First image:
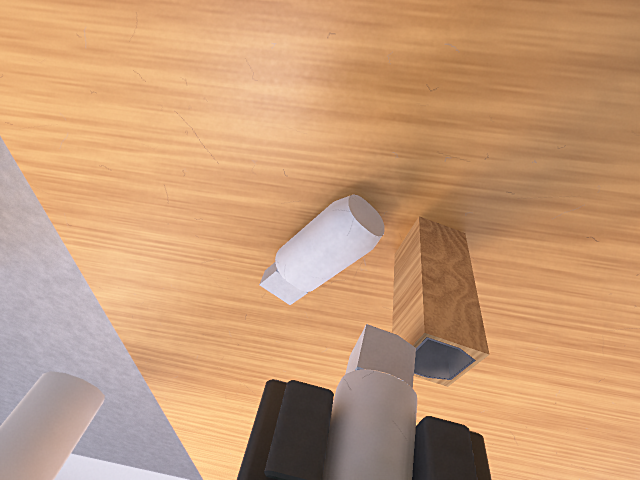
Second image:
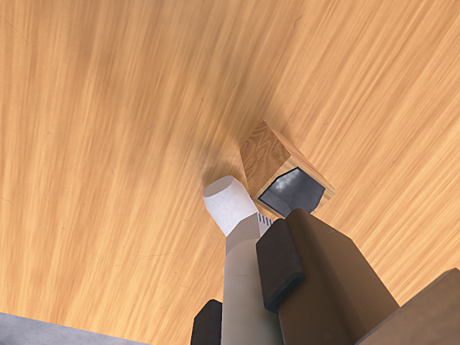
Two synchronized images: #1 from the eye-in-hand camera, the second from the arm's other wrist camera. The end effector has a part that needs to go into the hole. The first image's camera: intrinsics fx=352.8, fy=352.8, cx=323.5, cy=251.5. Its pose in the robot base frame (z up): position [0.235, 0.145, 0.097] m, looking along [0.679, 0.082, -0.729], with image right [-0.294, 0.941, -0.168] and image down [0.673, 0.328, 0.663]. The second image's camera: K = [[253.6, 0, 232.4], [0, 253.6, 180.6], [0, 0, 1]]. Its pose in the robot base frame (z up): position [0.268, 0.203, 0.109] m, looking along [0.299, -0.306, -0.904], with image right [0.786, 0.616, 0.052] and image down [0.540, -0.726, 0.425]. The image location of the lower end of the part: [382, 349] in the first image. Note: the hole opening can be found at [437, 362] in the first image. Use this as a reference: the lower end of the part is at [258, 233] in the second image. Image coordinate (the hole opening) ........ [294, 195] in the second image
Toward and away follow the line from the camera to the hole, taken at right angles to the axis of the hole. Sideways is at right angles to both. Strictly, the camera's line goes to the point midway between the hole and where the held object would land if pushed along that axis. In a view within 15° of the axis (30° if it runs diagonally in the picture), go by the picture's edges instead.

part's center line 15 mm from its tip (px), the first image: [372, 408]
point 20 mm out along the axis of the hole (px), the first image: [443, 446]
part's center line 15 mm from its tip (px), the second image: [263, 275]
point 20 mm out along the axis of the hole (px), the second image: [319, 240]
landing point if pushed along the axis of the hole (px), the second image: [257, 229]
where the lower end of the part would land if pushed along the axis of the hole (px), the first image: [383, 341]
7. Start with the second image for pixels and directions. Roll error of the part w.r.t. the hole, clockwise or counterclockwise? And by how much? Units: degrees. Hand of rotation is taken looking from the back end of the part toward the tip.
counterclockwise, 5.0°
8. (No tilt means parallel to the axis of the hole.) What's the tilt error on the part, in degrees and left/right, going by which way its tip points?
4.6° right
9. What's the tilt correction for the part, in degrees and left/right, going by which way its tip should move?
4.6° left
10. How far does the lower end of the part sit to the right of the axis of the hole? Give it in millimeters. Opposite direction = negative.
-13.6
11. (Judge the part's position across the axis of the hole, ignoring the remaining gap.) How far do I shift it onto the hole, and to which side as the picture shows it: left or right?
13.6 mm to the right
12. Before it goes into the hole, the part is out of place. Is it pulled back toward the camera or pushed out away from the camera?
Pushed out
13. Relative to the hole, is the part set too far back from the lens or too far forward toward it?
Too far back from the lens, 6.7 mm.
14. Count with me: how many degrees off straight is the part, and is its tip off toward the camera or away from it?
3.2 degrees, toward the camera.
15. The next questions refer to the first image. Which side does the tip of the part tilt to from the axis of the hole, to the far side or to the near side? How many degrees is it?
far side, 2.2°
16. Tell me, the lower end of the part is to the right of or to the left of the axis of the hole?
left
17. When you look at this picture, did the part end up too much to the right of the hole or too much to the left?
left
